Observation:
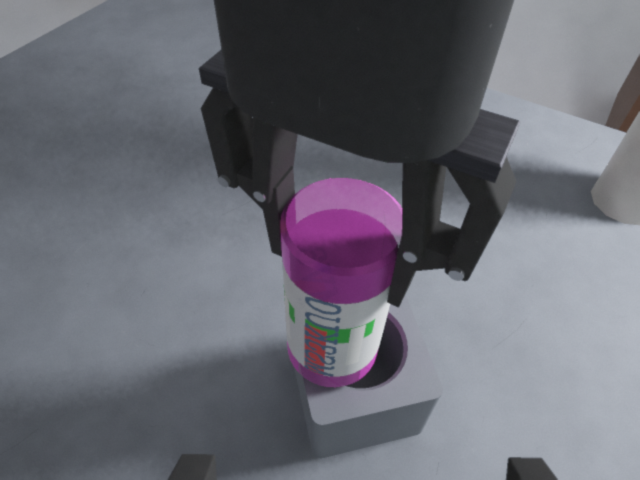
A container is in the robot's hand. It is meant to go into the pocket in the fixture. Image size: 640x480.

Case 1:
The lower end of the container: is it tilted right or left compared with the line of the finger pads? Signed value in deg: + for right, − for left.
-1.1
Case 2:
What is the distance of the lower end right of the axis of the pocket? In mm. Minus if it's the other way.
-13
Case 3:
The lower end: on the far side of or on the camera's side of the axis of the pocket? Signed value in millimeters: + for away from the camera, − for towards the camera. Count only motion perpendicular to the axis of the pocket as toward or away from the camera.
-4
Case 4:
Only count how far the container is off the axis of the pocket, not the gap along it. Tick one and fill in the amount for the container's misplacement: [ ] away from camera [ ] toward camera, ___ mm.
Toward camera, 4 mm
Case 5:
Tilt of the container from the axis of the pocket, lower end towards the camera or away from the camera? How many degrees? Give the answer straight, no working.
0.4° away
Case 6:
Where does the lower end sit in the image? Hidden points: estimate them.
(332, 345)
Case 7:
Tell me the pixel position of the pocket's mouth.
(358, 343)
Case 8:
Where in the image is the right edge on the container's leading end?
(372, 350)
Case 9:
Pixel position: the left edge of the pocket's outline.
(313, 337)
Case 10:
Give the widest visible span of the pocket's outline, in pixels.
91
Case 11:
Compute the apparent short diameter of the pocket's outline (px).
81
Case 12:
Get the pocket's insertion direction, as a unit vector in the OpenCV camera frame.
[-0.01, 0.62, 0.78]
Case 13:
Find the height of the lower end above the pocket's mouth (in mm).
3
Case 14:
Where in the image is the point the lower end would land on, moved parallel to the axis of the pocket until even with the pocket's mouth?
(331, 347)
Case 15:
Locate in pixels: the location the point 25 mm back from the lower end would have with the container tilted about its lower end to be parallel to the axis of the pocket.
(333, 321)
